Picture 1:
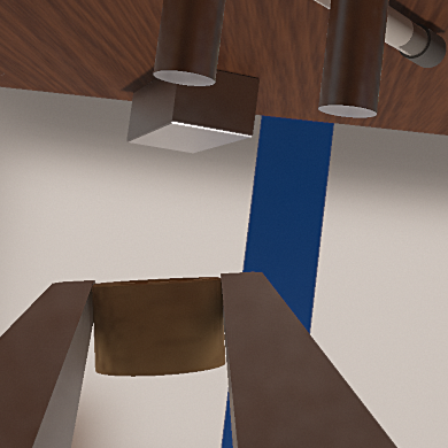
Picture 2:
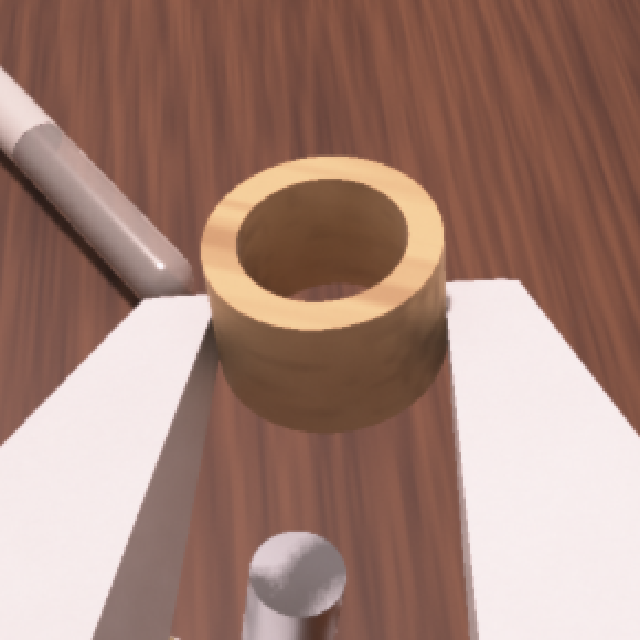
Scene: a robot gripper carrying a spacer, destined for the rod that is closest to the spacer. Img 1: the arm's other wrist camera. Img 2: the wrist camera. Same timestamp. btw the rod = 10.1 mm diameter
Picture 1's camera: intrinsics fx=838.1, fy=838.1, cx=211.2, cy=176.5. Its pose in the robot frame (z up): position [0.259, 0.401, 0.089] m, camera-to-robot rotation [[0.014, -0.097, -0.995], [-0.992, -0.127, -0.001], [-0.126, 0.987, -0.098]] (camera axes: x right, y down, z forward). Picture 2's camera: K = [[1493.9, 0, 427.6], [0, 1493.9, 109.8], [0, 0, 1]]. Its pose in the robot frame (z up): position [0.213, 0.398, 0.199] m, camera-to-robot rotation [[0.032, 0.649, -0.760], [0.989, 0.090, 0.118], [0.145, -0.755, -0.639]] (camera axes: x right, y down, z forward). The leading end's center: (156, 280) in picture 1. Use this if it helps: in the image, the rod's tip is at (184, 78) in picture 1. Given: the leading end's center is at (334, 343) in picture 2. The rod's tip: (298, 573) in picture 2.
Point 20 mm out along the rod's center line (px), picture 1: (168, 200)
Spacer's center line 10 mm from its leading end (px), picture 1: (159, 342)
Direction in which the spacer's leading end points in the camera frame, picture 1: [-0.05, -0.99, 0.09]
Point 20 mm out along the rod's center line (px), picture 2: (317, 457)
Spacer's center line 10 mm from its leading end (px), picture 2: (325, 267)
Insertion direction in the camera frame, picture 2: [-0.15, 0.76, 0.64]
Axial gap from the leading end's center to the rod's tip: 33 mm
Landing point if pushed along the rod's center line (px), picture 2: (301, 546)
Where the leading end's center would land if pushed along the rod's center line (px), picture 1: (183, 82)
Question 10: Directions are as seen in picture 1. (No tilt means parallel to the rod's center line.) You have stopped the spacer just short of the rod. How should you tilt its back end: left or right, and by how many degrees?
Left, 10°
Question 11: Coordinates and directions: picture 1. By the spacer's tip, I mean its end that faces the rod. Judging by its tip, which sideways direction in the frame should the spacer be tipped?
Right
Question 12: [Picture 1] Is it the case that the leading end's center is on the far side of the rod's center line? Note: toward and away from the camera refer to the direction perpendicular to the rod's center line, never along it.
Yes
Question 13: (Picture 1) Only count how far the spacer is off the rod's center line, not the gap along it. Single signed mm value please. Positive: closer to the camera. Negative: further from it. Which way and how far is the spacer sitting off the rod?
-3
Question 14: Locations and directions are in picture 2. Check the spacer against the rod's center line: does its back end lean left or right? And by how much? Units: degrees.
Left, 10°
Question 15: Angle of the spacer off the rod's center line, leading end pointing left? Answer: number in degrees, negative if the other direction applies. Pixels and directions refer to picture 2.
-10
